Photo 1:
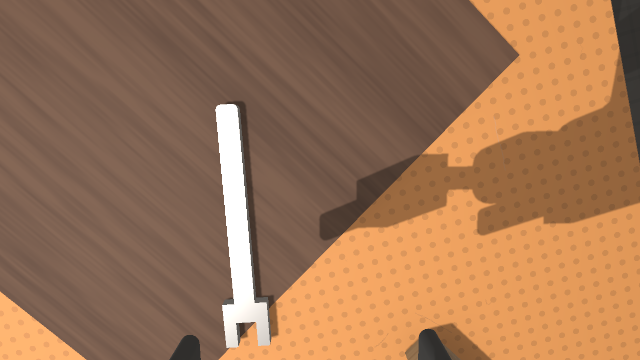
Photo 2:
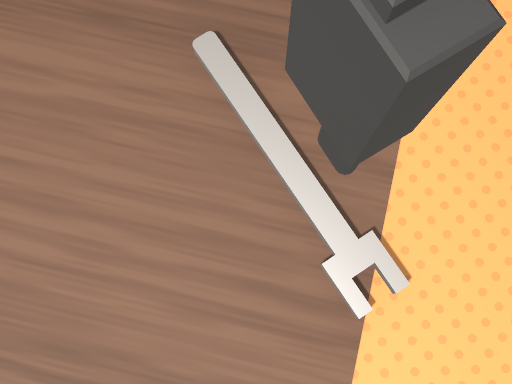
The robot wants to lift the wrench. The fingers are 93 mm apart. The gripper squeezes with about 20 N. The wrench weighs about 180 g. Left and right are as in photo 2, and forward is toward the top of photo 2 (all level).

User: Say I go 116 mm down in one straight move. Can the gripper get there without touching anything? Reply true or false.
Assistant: false
